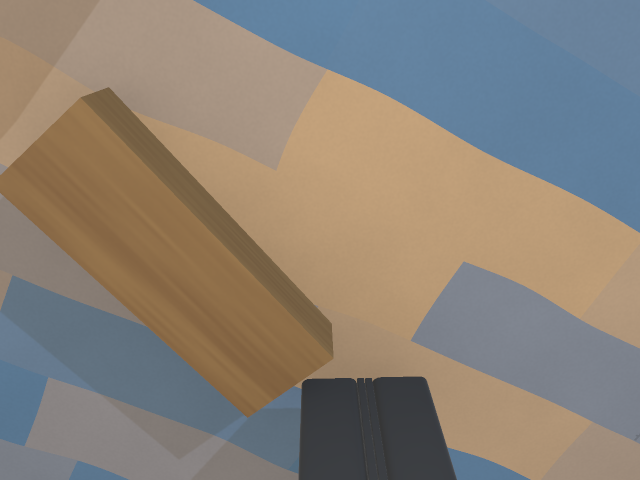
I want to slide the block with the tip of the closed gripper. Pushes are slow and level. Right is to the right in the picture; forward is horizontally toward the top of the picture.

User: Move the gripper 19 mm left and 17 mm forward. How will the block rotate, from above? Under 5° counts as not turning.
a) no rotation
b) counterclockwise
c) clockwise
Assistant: a
